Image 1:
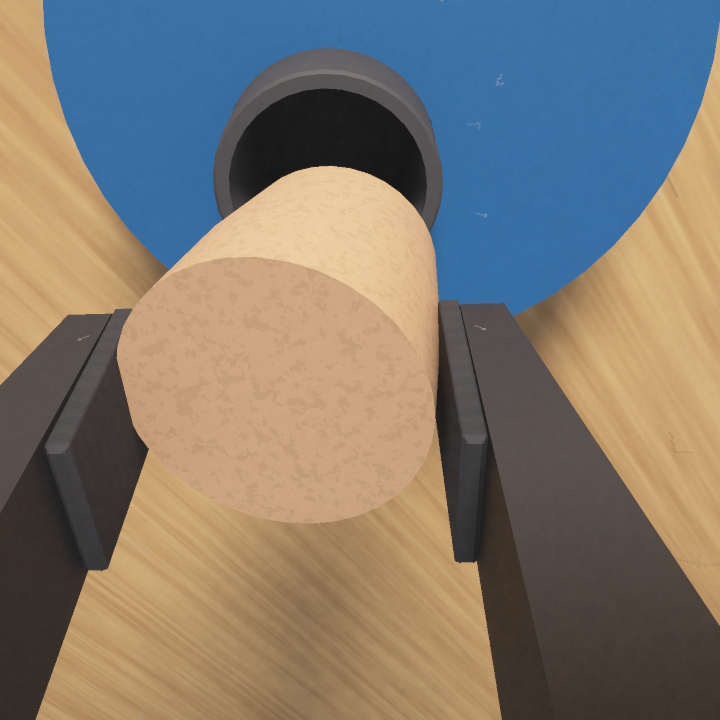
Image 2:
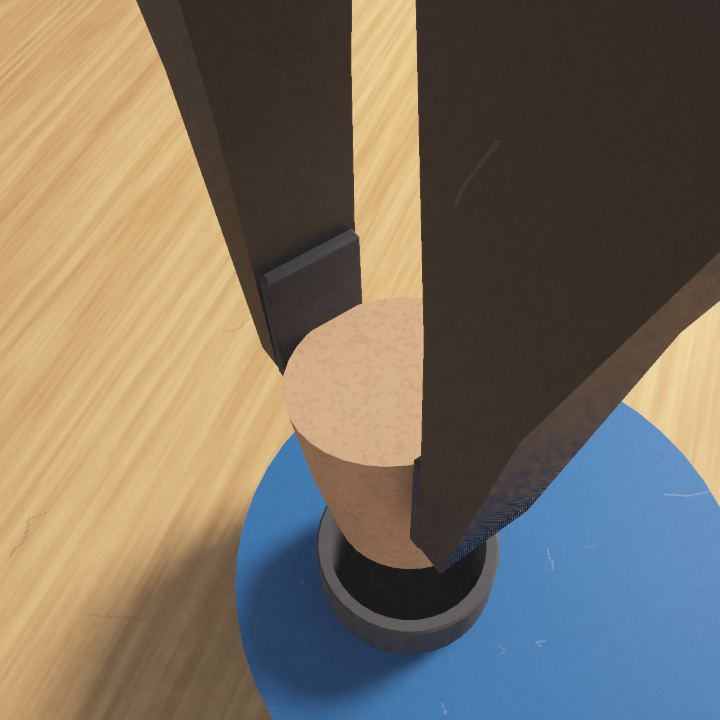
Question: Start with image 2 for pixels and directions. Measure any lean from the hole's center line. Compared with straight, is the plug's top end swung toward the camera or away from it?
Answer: The top end is swung away from the camera.
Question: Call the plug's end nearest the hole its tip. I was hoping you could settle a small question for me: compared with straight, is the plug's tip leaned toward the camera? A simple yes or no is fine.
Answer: Yes
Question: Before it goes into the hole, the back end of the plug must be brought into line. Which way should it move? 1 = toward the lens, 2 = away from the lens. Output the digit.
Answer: 1
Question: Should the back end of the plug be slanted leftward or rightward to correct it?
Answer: It should be slanted rightward.
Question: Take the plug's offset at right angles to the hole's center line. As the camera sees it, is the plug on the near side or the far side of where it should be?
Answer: the near side
